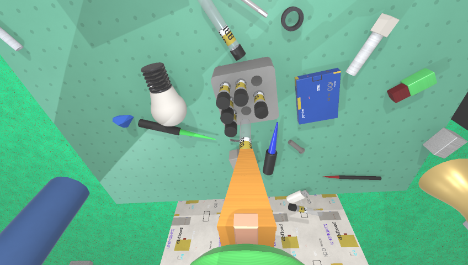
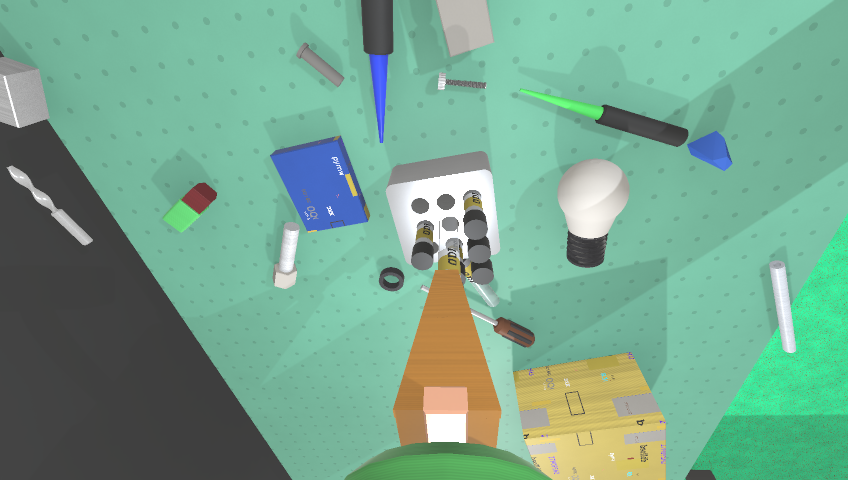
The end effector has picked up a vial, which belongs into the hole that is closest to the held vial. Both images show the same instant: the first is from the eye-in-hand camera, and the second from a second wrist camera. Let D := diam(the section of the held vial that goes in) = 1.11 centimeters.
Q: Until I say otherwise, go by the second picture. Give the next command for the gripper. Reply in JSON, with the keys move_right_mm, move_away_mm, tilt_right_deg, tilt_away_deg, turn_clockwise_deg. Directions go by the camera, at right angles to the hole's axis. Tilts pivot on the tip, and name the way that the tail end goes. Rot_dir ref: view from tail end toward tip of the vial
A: {"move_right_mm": -1.5, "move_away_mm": 0.0, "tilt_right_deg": -1, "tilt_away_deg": -1, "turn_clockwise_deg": 0}
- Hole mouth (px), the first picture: (246, 110)
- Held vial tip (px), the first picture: (245, 122)
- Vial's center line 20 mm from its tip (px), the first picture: (245, 133)
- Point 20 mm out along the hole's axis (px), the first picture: (246, 120)
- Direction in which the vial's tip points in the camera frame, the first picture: [0.04, -0.58, 0.81]
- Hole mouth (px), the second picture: (445, 202)
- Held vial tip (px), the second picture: (448, 222)
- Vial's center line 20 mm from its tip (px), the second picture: (448, 241)
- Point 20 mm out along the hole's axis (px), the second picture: (445, 218)
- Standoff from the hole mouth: 24.5 mm
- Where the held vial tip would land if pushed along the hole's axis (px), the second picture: (448, 202)
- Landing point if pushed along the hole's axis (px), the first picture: (244, 110)
